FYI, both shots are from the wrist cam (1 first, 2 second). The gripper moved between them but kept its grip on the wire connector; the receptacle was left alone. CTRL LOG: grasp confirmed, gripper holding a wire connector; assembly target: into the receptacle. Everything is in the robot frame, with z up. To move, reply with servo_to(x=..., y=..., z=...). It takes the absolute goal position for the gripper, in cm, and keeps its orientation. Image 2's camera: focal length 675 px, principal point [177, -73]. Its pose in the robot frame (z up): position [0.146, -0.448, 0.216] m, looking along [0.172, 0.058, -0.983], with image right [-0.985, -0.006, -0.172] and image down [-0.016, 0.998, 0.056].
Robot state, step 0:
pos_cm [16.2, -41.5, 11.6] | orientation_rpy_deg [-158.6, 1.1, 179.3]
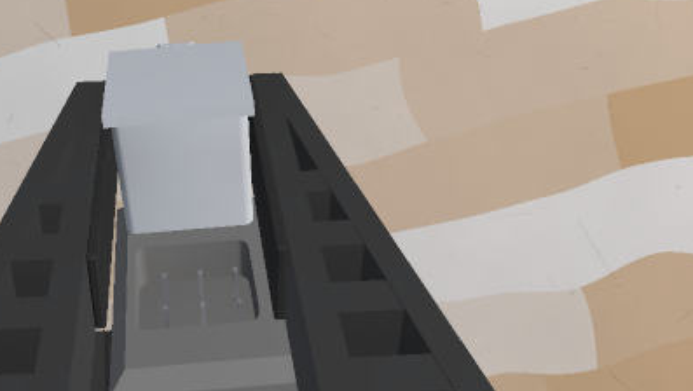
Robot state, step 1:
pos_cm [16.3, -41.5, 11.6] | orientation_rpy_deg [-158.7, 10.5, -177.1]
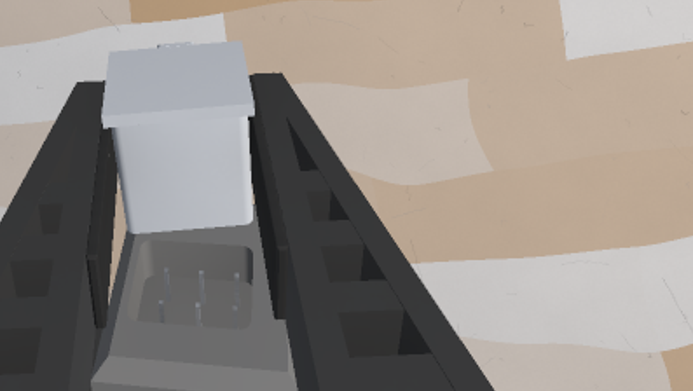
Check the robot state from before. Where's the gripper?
[16.3, -41.5, 11.6]
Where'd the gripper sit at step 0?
[16.2, -41.5, 11.6]
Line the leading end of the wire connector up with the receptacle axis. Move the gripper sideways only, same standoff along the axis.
servo_to(x=16.3, y=-41.4, z=11.8)
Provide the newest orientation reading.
[-158.7, 10.5, -177.1]
